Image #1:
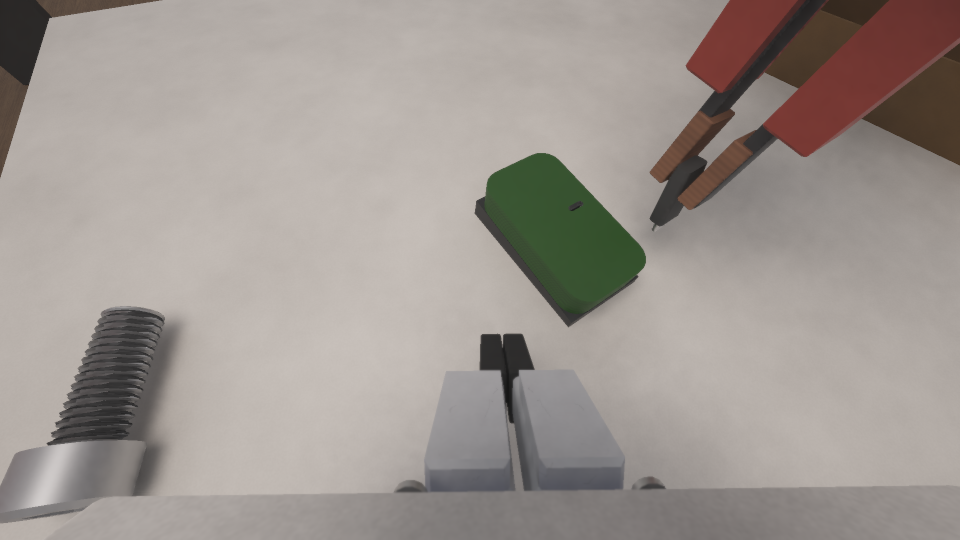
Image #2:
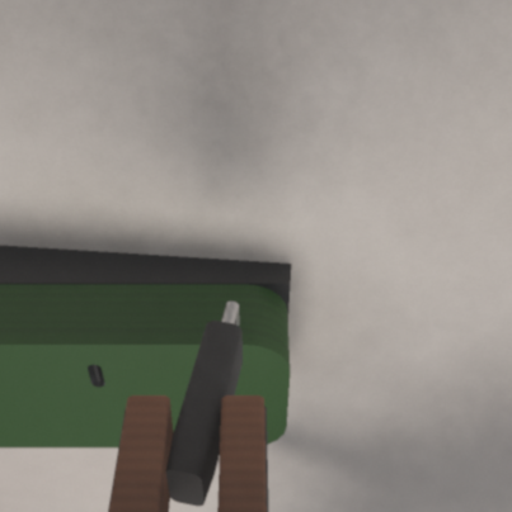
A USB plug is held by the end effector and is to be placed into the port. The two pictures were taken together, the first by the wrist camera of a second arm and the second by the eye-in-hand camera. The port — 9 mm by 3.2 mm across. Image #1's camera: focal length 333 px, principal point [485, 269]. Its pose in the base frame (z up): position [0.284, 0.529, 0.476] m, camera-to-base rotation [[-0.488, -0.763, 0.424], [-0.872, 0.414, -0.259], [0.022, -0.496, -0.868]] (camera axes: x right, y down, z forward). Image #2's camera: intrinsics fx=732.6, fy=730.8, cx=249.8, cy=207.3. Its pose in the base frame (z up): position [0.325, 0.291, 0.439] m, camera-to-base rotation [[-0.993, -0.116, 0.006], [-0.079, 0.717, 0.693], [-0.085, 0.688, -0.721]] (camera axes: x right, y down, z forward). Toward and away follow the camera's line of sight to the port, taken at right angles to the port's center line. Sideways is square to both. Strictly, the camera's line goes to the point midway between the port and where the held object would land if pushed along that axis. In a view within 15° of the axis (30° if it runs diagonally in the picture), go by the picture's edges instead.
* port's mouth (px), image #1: [575, 205]
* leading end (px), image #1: [658, 227]
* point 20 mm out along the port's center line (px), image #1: [590, 178]
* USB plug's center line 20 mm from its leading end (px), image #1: [675, 195]
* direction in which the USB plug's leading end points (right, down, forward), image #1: [0.06, 0.57, 0.82]
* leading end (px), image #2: [233, 313]
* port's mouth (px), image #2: [96, 376]
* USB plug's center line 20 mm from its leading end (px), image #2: [209, 400]
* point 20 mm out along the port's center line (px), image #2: [81, 459]
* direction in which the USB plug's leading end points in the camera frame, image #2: [0.20, -0.69, 0.70]
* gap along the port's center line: 2.0 mm
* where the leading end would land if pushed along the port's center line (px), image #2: [233, 305]
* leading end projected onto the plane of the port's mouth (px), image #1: [655, 229]
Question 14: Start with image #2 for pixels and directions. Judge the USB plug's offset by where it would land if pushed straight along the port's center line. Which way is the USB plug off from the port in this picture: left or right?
right
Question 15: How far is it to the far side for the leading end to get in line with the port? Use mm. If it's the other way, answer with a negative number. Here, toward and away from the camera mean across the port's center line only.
29.5
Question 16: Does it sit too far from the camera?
No.
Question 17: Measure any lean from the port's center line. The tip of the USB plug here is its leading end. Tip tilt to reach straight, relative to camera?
2.7° away from the camera.
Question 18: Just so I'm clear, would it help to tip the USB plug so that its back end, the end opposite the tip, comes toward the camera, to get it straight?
Yes
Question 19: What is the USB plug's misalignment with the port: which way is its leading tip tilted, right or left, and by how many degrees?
Right, 11.2 degrees
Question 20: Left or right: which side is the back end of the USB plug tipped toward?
Left
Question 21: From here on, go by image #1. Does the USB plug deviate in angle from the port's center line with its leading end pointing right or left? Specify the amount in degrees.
11.2° right
